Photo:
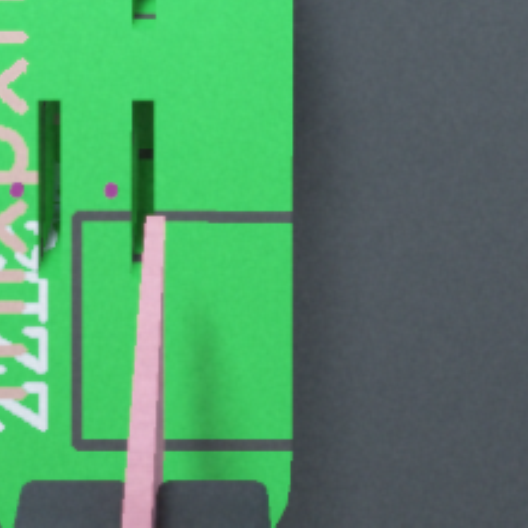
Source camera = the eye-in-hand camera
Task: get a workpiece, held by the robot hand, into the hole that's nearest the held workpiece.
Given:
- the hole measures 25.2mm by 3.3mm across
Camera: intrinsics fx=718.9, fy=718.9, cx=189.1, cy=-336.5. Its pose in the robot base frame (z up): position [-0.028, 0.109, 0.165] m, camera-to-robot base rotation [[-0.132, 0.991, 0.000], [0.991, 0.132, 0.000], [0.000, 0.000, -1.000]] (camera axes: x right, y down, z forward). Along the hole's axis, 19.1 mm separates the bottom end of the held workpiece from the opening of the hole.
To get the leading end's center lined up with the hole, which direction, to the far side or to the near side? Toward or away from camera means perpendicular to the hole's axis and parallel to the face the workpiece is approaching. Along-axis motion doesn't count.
near side
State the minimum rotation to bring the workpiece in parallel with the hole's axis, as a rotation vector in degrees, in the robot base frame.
[0, 0, 0]
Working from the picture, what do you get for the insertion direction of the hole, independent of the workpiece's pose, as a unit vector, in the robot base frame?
[0.00, 0.00, -1.00]
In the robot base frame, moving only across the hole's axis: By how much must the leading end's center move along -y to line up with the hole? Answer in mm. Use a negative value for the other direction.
2.8
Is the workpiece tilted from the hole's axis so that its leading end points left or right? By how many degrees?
0 deg
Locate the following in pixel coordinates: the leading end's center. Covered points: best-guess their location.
[155, 319]
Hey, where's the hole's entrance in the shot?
[143, 189]
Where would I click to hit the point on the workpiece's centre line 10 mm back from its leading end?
[150, 411]
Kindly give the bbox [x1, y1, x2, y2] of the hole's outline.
[130, 99, 155, 279]
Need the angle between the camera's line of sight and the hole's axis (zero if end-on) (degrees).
36 deg
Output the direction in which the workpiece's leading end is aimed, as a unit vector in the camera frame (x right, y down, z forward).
[0.00, 0.00, 1.00]
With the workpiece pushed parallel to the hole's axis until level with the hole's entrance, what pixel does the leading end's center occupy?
[162, 195]
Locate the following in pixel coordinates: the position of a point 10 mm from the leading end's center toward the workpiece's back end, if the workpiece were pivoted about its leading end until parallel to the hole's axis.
[150, 411]
